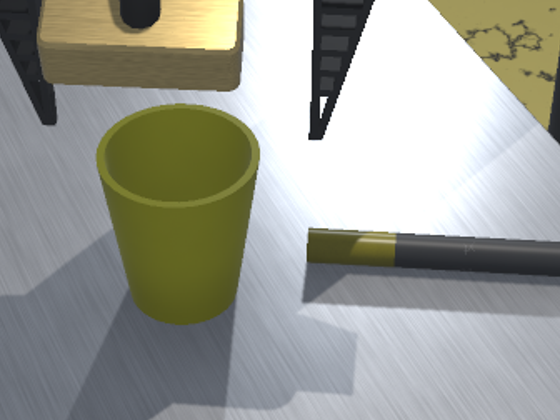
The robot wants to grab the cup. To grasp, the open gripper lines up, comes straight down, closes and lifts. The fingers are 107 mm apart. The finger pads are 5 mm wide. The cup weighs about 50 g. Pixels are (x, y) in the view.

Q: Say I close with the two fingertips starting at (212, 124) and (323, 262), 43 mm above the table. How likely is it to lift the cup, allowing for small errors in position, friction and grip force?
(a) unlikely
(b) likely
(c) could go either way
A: a
